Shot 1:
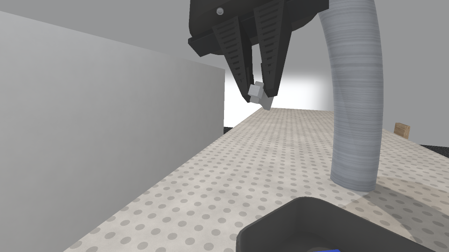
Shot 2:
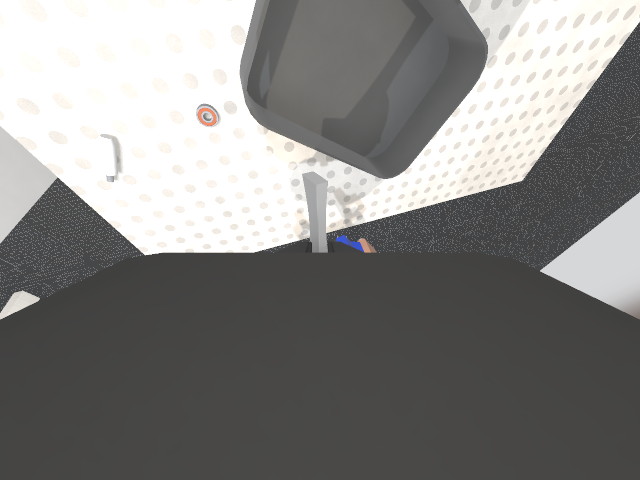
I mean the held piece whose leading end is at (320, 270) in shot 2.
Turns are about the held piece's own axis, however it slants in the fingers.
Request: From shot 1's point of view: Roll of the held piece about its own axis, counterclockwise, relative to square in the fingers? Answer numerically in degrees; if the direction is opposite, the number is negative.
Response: -27
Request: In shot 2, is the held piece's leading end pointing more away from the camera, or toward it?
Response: Away
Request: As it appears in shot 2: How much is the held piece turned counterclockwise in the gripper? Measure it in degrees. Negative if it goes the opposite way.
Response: 27
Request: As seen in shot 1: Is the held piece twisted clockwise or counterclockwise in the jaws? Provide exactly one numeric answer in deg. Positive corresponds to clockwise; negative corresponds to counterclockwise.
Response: 27
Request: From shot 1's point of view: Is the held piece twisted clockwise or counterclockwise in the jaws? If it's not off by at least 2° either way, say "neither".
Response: Clockwise
